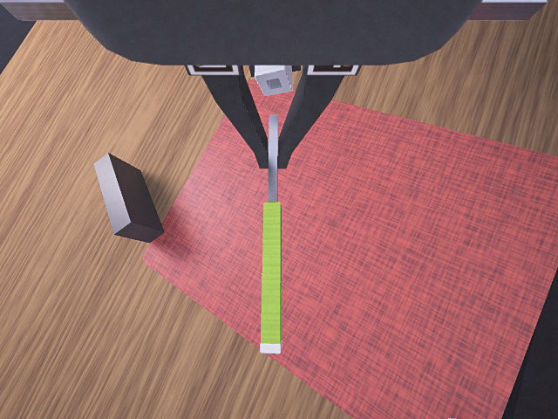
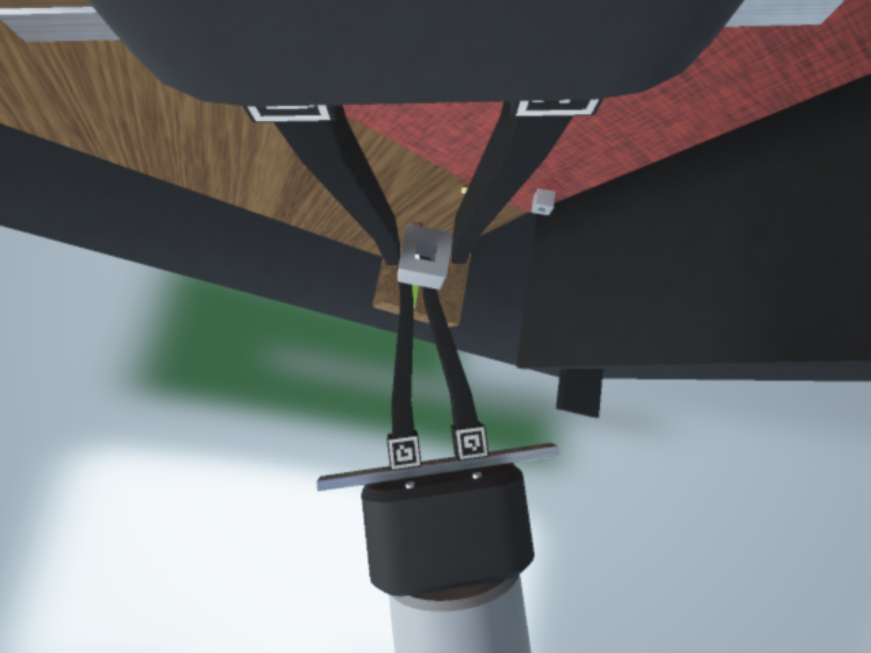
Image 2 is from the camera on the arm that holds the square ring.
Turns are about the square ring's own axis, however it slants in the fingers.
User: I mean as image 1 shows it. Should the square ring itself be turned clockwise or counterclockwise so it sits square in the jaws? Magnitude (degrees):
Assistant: clockwise, 11 deg

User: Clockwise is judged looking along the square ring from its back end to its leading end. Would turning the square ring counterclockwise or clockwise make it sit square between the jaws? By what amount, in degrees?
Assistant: counterclockwise, 11 deg

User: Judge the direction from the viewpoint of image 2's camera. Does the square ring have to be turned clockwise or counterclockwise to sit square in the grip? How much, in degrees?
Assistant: counterclockwise, 11 deg

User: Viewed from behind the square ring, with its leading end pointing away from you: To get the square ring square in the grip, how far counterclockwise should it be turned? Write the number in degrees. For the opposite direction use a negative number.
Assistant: 11
